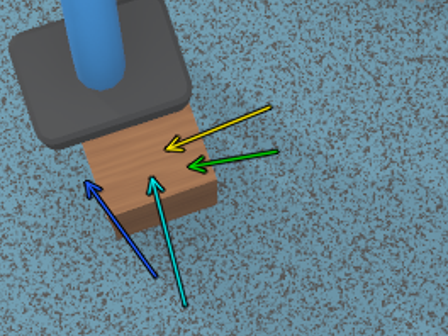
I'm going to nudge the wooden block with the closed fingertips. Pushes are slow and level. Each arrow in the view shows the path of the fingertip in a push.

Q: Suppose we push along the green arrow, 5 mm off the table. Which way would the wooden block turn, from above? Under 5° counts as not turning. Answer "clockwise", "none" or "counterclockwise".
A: none
